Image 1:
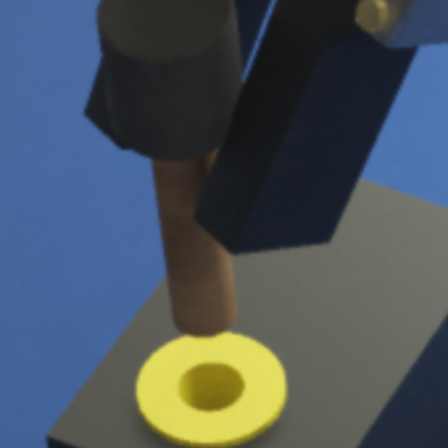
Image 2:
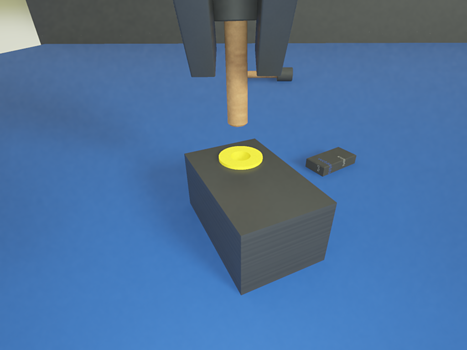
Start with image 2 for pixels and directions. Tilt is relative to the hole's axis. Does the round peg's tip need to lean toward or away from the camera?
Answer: It needs to lean away from the camera.
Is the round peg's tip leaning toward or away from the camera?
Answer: It's leaning toward the camera.
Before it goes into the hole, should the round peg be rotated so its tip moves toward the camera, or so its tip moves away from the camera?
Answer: It should be rotated so its tip moves away from the camera.
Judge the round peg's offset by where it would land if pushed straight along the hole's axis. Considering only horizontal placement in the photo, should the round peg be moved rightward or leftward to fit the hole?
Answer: It should be moved rightward.
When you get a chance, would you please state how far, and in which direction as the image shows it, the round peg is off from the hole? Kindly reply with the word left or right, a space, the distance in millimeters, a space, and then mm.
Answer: left 1.4 mm
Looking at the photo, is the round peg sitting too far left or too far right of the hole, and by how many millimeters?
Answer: Too far left, 1.4 mm
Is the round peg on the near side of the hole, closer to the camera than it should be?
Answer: No
